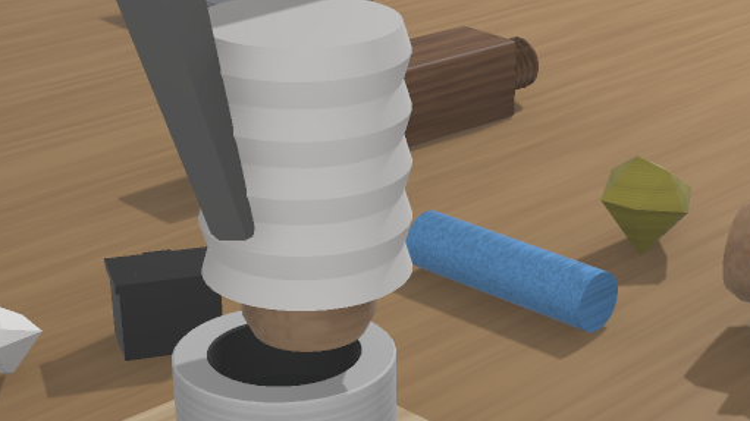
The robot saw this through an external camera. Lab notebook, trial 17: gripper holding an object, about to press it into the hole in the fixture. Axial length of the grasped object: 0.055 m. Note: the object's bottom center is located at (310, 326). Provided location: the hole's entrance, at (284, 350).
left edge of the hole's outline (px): (209, 353)
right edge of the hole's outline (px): (359, 348)
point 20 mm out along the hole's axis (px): (280, 247)
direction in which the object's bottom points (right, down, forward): [-0.03, 0.90, 0.44]
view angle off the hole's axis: 64°
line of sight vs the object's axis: 64°
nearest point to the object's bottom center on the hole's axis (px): (283, 321)
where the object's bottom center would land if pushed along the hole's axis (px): (311, 356)
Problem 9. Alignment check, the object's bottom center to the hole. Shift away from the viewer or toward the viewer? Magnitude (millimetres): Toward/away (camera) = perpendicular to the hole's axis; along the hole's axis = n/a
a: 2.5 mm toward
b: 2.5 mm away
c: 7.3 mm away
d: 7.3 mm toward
b
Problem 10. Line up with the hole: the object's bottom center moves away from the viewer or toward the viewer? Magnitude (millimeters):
away, 2.5 mm
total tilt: 0°
